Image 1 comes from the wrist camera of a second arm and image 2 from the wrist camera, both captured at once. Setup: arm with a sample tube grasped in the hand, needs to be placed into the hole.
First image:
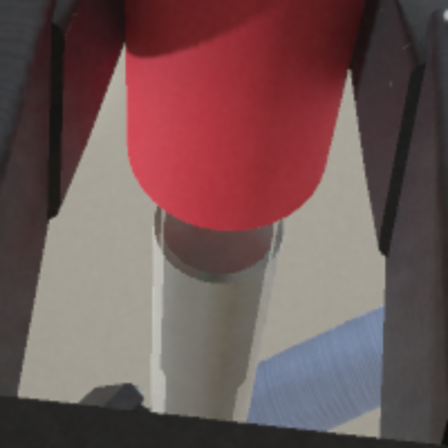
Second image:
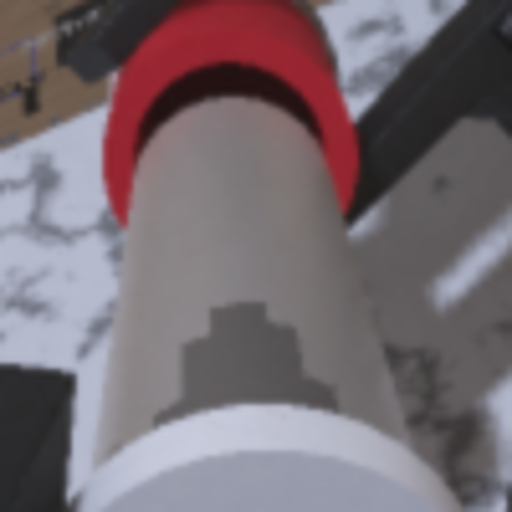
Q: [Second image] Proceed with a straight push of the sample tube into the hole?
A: Yes. It's lined up and straight, so slide it straight in.
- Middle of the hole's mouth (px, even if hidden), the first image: [227, 142]
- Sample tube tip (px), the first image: [219, 220]
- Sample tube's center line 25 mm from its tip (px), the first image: [211, 290]
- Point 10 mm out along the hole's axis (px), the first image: [223, 178]
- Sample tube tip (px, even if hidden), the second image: [232, 198]
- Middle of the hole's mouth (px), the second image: [229, 161]
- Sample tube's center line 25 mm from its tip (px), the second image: [236, 248]
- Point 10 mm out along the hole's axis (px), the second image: [230, 176]
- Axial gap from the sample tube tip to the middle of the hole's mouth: 22.7 mm
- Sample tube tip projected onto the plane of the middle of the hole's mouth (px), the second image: [230, 160]
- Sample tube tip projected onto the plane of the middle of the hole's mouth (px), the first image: [227, 142]
